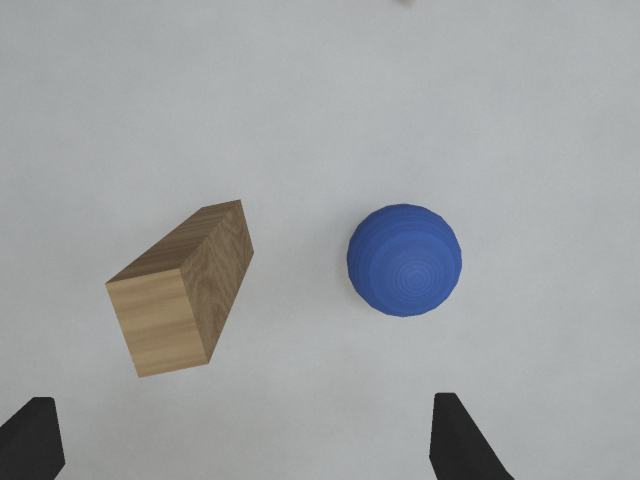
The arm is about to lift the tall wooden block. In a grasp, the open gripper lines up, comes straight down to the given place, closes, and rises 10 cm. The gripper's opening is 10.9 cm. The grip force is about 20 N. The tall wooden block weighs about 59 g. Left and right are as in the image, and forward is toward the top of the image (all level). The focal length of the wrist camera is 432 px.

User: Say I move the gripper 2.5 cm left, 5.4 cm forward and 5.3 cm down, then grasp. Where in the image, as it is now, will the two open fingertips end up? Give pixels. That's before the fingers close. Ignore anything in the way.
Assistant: [49, 215] and [338, 215]

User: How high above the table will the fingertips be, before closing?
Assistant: 9.0 cm

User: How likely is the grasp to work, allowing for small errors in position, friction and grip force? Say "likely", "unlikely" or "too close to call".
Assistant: unlikely
